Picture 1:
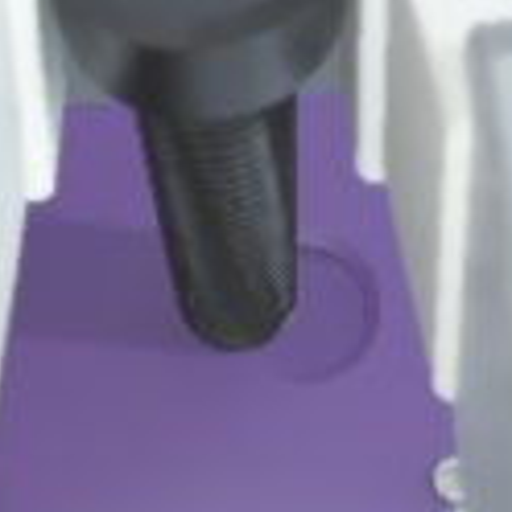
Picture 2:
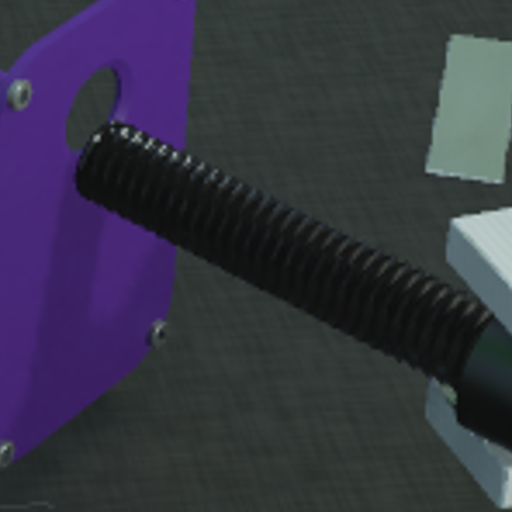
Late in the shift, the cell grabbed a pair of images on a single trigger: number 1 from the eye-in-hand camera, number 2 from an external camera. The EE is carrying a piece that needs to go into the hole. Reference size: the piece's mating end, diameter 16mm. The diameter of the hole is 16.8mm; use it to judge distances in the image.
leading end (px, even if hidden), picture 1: (237, 294)
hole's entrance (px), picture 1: (302, 304)
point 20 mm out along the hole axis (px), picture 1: (308, 252)
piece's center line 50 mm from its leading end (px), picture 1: (219, 133)
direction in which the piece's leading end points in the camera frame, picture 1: [0.01, 0.56, 0.83]
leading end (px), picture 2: (99, 157)
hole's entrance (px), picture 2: (98, 112)
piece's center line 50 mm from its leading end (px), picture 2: (341, 280)
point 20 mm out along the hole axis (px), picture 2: (193, 155)
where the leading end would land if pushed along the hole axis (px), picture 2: (92, 154)
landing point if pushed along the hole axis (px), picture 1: (237, 298)
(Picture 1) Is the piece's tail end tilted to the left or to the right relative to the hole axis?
left
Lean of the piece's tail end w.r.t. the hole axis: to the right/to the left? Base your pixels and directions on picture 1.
left
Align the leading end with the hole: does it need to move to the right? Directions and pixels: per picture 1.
yes
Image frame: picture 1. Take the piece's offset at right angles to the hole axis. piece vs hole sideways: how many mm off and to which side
8.5 mm, left
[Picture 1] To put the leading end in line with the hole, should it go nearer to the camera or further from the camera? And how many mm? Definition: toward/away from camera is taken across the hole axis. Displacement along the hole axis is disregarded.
nearer, 0.1 mm
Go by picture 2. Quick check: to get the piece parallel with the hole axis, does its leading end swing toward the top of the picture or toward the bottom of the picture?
down
